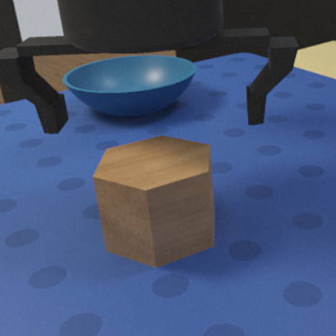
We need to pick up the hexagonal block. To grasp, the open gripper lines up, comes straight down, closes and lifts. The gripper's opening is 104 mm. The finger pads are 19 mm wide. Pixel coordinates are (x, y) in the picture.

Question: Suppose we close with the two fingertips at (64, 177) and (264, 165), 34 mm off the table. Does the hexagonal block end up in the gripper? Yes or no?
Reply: Yes
